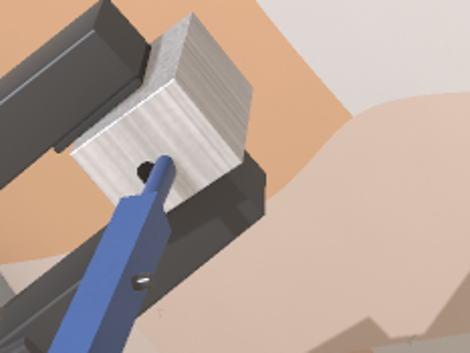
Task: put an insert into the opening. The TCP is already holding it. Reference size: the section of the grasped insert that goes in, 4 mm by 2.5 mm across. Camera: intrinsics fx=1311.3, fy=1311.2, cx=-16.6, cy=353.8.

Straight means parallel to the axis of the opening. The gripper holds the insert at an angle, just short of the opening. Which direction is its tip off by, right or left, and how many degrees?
Right, 5 degrees
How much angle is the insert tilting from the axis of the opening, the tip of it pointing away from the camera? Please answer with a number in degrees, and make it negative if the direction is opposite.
-6
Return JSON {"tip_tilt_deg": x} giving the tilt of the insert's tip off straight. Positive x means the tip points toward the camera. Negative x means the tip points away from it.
{"tip_tilt_deg": 6}
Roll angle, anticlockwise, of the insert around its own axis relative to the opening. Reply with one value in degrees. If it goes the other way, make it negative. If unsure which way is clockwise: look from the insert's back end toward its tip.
-22
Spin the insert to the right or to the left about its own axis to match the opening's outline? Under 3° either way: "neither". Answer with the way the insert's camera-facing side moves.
Left
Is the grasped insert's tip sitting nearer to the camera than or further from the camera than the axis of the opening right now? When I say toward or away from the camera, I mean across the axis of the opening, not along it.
Nearer
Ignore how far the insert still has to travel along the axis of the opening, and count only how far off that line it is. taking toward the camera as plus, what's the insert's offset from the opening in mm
+2.1 mm
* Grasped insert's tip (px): [166, 166]
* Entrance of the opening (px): [151, 175]
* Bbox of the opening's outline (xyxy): [137, 162, 165, 189]
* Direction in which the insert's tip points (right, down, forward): [0.32, -0.61, 0.73]
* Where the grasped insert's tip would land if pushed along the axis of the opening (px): [167, 165]
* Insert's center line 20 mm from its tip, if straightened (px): [150, 233]
